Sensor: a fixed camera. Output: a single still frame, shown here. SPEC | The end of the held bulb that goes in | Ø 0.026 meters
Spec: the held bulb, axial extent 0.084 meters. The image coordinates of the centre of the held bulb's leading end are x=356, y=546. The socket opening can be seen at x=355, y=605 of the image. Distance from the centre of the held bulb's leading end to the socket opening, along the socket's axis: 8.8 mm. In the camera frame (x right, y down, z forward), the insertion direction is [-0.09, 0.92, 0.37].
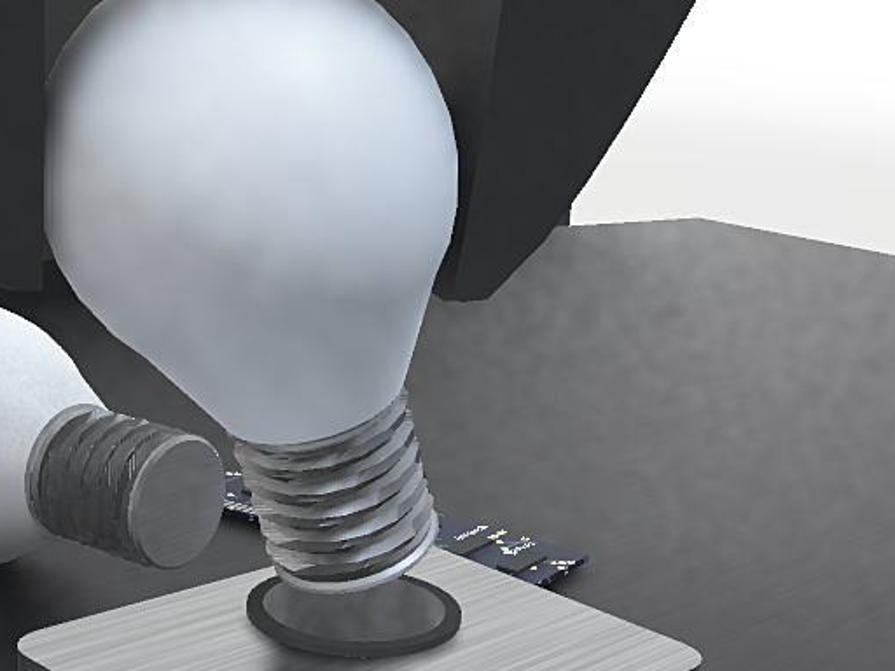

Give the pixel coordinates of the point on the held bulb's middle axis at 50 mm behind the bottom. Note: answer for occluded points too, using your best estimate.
x=266, y=232

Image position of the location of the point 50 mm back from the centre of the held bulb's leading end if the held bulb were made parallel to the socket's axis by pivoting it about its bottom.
x=378, y=202

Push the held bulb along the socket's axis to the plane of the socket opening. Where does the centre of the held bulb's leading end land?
x=352, y=600

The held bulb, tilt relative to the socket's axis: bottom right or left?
right

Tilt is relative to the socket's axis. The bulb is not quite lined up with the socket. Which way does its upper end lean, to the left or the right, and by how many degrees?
To the left, 16°

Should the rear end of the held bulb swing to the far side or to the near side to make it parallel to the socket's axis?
far side

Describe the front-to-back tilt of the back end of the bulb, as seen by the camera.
Leaning toward the camera

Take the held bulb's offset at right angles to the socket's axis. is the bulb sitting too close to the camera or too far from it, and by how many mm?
too far from the camera, 2 mm

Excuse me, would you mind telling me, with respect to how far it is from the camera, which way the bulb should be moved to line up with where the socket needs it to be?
Nearer the camera
